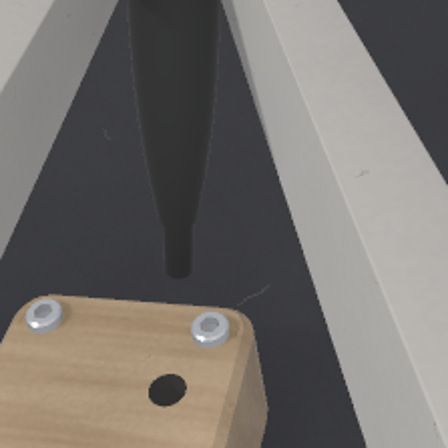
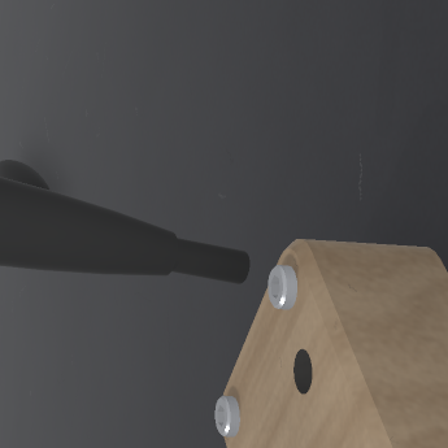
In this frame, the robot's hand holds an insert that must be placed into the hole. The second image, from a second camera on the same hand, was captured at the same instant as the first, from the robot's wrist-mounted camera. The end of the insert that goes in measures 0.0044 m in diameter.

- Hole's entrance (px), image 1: (167, 390)
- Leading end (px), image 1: (178, 267)
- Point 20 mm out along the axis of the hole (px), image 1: (140, 271)
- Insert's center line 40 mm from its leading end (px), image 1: (174, 34)
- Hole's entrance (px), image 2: (302, 371)
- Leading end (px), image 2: (242, 267)
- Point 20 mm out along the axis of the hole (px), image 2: (125, 360)
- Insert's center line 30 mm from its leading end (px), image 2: (14, 224)
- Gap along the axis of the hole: 0.10 cm
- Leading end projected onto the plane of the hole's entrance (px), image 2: (249, 268)
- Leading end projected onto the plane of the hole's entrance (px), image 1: (179, 273)
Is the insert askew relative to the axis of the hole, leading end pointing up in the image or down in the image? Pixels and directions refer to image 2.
Down
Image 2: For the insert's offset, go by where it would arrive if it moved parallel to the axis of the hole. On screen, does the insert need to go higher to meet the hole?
No
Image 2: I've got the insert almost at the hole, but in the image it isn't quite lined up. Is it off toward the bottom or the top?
top
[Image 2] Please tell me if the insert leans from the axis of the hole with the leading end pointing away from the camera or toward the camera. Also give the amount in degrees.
Away, 5°
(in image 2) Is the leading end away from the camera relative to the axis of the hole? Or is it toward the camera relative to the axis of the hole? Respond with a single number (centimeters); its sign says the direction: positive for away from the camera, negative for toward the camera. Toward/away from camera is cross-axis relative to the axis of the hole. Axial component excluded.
1.61
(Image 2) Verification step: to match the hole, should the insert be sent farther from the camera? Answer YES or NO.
NO
